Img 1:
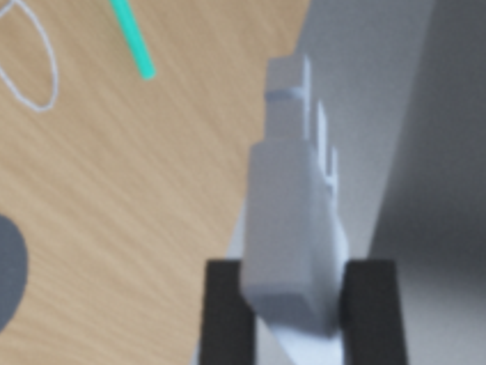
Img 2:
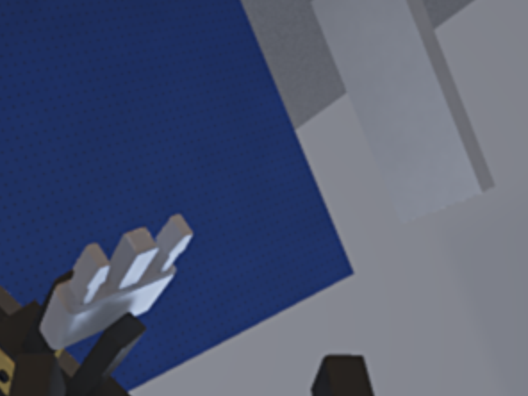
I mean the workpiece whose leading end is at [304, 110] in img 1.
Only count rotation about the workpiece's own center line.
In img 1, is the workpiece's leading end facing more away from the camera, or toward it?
away
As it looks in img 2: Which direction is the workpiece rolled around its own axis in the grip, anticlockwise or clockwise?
clockwise
